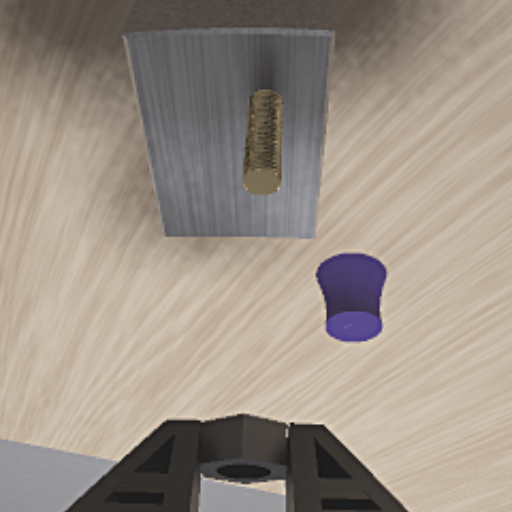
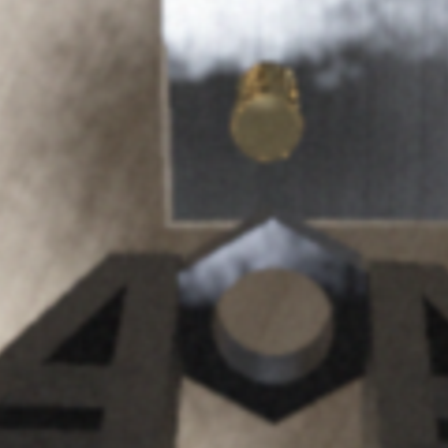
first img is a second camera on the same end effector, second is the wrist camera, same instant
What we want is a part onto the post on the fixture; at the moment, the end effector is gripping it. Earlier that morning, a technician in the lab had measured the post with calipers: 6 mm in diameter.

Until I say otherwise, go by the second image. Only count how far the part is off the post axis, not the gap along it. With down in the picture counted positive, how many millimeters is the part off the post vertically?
1 mm
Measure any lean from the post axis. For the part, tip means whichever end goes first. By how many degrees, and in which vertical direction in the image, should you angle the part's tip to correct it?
4° up
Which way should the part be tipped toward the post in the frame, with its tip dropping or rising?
rising
